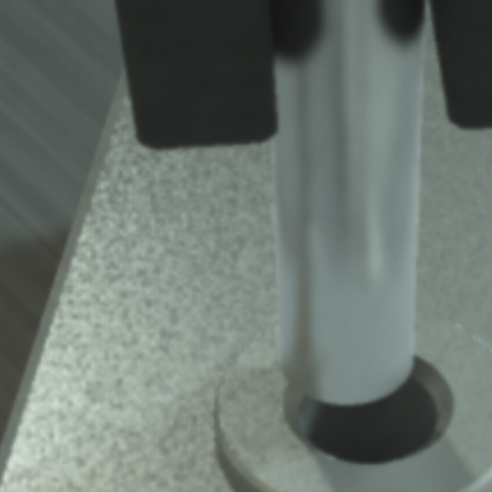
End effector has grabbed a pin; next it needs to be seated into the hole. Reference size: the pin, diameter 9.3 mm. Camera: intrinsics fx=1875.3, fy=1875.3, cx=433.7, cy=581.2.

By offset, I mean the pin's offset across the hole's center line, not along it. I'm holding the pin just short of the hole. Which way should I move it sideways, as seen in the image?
Right.

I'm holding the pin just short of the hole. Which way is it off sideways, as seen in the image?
Left.

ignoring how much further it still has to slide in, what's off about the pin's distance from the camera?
it's too far

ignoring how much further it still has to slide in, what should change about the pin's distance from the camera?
make it closer

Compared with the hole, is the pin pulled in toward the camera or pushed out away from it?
Pushed out
